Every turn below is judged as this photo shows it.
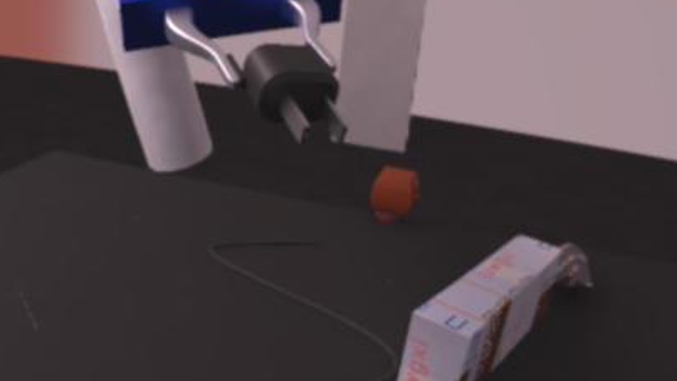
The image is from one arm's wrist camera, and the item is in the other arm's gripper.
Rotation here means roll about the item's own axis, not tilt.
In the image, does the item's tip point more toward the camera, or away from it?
Toward
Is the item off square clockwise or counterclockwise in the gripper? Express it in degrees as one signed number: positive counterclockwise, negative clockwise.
-11.3
